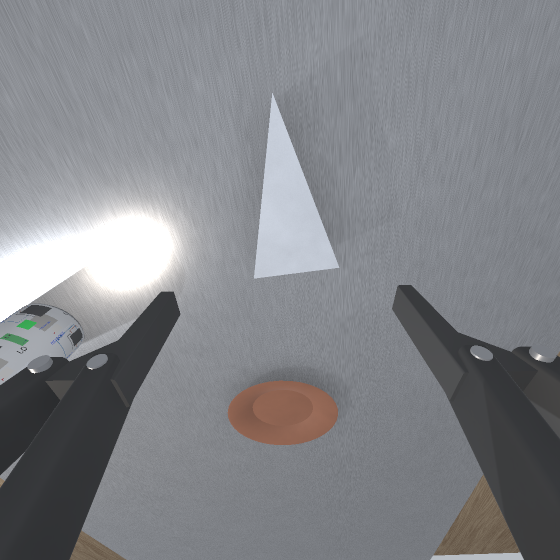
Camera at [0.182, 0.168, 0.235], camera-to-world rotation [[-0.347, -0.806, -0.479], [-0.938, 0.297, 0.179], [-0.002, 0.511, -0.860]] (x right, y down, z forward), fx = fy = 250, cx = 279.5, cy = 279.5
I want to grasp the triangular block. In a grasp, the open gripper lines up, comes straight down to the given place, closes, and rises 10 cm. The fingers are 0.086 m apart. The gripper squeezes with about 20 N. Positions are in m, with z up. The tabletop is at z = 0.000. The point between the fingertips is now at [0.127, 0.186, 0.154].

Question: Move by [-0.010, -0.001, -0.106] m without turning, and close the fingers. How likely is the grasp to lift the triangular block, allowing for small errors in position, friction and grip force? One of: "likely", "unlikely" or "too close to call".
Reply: unlikely

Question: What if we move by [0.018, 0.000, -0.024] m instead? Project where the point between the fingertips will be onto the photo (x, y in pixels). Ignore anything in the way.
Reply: [270, 238]

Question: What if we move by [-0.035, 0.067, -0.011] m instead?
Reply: [192, 371]

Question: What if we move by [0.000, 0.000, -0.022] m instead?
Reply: [284, 273]

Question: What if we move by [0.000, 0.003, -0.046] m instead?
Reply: [278, 254]
